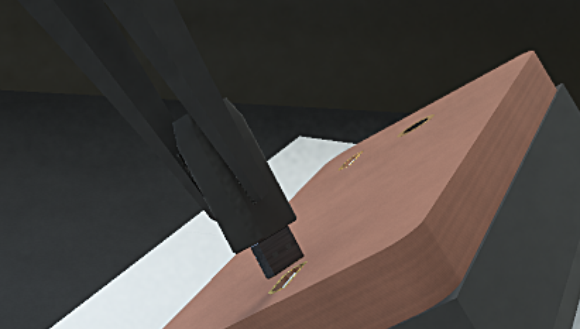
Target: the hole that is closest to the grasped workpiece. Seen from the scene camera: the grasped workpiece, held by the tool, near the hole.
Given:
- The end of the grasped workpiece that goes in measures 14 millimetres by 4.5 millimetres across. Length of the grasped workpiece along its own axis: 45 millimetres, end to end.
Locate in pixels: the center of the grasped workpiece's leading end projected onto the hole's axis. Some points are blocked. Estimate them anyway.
(281, 271)

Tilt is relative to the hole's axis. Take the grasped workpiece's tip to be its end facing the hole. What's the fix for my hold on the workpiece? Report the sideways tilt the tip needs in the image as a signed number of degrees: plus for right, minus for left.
4°

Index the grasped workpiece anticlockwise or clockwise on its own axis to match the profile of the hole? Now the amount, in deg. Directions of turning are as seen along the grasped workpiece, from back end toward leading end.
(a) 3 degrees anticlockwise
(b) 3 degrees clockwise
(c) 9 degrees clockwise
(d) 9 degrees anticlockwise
d

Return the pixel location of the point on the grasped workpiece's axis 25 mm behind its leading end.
(236, 180)

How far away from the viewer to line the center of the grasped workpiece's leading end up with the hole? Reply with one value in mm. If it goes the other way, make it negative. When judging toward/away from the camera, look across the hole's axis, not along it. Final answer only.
-1

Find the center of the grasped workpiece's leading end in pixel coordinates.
(283, 269)

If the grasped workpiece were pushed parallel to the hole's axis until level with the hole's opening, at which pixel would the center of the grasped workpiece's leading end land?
(288, 276)

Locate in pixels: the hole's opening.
(286, 278)

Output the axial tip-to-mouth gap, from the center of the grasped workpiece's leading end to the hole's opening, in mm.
2 mm

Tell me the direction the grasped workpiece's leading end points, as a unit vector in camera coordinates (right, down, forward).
[0.48, 0.88, -0.06]

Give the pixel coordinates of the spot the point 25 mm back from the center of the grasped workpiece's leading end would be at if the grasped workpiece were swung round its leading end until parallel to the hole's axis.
(231, 183)

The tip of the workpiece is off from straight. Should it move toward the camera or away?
away

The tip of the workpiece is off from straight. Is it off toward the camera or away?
toward
